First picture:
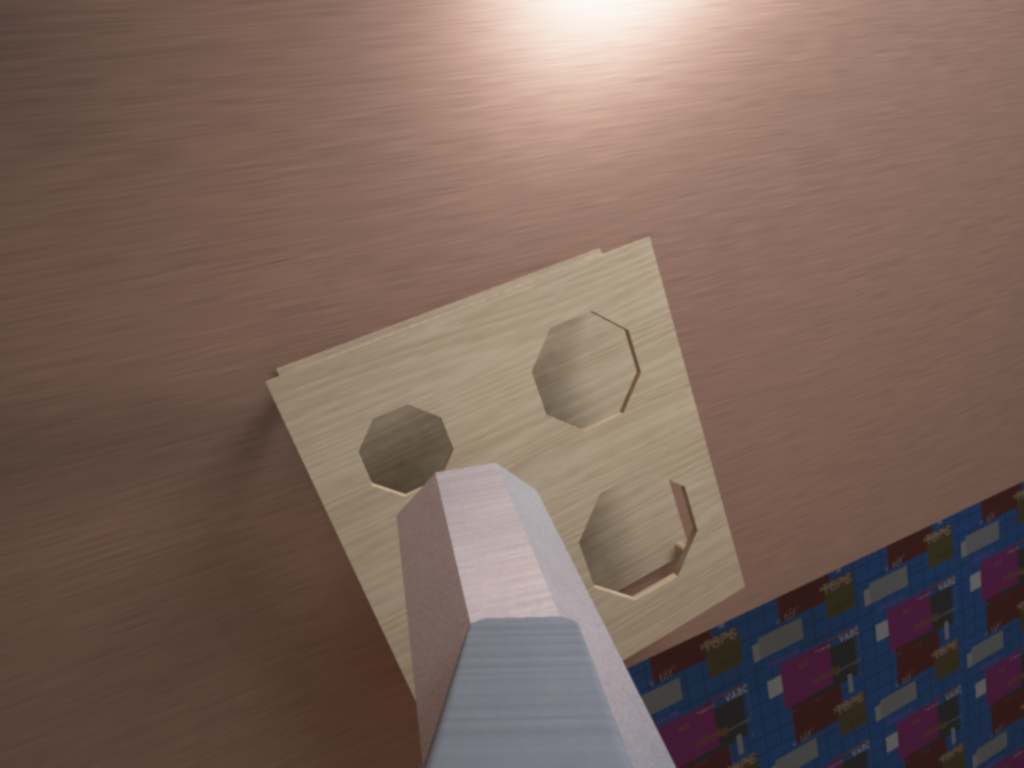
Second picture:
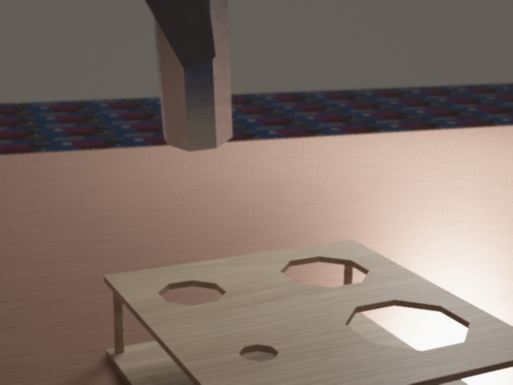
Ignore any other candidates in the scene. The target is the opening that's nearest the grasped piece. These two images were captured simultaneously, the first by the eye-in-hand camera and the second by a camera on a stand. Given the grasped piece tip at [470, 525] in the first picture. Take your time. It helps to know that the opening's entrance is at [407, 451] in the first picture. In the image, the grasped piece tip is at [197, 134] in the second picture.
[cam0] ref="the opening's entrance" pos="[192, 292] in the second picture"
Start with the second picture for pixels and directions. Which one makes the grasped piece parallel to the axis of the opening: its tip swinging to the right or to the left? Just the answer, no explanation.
Left

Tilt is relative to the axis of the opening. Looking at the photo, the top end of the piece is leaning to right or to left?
left

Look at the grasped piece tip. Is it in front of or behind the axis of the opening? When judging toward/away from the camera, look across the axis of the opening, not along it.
Behind

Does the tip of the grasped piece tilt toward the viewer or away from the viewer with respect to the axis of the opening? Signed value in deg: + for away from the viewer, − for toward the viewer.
17

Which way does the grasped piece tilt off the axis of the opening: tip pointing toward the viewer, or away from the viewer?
Away
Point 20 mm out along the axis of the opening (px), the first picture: [415, 466]
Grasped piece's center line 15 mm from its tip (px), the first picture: [484, 574]
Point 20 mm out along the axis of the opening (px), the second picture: [191, 253]
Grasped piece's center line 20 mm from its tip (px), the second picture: [195, 95]
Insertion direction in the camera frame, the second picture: [-0.01, 0.96, 0.26]
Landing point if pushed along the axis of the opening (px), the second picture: [198, 290]
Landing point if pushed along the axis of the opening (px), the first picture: [415, 445]

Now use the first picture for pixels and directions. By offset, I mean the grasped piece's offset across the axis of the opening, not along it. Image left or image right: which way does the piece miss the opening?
Image right

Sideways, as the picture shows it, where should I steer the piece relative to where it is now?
Further left

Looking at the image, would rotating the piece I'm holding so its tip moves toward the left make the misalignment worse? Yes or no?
No

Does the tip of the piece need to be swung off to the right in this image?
No.
